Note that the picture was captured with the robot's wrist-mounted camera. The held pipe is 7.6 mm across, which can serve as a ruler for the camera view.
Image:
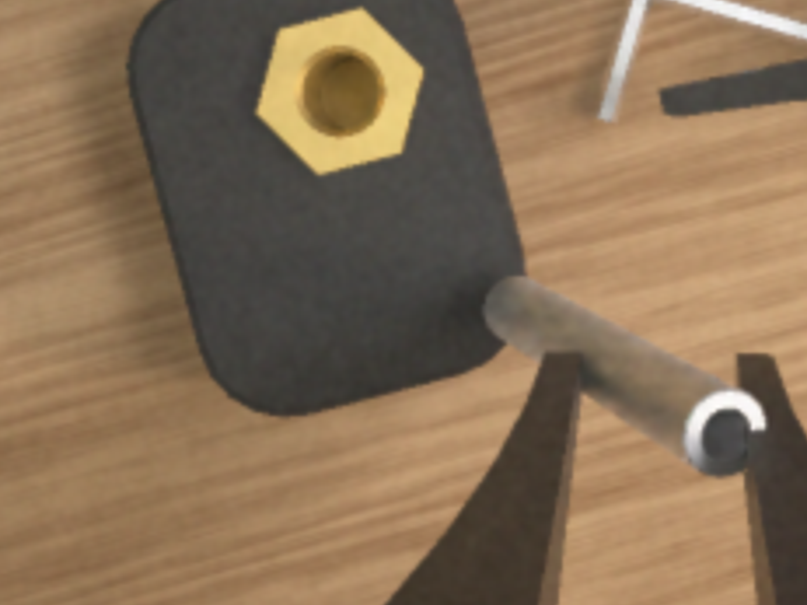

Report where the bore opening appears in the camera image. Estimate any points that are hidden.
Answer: (339, 91)

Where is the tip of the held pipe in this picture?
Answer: (515, 308)

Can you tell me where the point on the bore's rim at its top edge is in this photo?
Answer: (339, 52)

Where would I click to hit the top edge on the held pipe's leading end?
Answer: (516, 275)

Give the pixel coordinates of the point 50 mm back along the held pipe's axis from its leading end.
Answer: (710, 425)

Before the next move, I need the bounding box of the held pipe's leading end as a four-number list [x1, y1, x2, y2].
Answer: [484, 275, 546, 340]

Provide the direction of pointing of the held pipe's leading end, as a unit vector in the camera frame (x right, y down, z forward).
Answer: [-0.33, -0.12, 0.94]

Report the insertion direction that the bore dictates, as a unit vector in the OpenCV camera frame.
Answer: [0.00, -0.03, 1.00]

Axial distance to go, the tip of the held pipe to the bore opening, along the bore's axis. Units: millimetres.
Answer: Hard to tell when looking along the axis: about 0 to 14 mm. A look from the side would help.

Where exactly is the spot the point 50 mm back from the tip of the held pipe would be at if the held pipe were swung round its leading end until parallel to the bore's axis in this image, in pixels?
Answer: (513, 377)

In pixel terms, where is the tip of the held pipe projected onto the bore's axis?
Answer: (336, 90)

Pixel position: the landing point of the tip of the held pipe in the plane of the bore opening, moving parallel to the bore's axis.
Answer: (515, 305)

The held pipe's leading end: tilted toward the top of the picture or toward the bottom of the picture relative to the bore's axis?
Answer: Up

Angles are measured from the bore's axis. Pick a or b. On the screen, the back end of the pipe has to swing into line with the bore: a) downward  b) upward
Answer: b

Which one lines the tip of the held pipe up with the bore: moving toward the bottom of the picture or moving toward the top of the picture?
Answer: Up

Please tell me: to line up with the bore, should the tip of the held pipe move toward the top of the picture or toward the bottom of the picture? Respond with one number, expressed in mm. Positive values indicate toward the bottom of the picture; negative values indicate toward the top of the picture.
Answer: -24.9

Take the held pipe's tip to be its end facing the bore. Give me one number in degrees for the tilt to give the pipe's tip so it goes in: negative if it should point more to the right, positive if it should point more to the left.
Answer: -19°

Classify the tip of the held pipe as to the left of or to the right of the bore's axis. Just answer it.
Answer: Right

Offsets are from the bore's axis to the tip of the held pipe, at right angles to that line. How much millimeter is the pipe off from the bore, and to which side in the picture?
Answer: 20.5 mm to the right
